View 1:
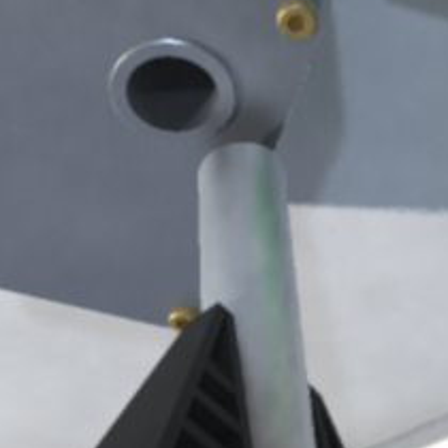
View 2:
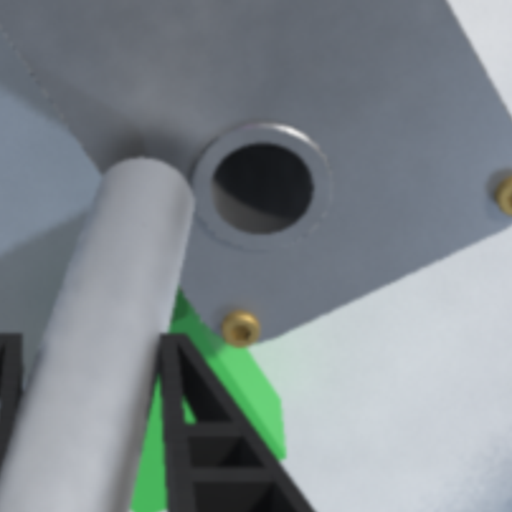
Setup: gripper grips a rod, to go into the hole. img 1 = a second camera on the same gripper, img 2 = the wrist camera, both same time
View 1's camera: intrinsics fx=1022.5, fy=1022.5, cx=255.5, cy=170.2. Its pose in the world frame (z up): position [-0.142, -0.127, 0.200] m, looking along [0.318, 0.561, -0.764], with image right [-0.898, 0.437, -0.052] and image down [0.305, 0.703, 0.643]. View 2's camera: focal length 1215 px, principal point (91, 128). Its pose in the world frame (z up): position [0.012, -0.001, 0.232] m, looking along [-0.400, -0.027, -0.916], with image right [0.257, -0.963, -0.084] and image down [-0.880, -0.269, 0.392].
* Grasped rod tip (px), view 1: (241, 175)
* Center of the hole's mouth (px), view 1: (172, 95)
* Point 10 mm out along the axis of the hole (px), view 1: (165, 127)
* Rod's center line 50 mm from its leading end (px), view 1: (255, 393)
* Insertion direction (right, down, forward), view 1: [0.05, -0.64, 0.76]
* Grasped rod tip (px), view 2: (144, 201)
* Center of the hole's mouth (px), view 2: (261, 189)
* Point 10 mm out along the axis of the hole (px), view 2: (264, 216)
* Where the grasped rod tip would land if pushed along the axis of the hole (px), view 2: (146, 187)
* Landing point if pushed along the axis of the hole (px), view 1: (243, 157)
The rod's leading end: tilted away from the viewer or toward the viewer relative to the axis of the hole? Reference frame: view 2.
Toward
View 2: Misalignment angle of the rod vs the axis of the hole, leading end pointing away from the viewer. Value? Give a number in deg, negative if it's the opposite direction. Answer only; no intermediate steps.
-3
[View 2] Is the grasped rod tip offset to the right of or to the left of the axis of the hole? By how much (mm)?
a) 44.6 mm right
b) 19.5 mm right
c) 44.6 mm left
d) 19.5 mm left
d
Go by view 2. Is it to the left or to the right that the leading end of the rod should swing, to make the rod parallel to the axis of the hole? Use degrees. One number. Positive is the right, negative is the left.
-6
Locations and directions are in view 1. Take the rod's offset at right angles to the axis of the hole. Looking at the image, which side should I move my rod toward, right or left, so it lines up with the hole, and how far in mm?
Left, 15.0 mm
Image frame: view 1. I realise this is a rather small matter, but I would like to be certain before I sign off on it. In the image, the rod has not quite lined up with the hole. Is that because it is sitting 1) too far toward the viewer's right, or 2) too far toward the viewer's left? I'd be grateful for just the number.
1
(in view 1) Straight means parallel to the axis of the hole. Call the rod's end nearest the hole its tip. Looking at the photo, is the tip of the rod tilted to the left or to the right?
To the left.
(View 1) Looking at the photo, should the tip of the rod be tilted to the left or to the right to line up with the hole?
To the right.
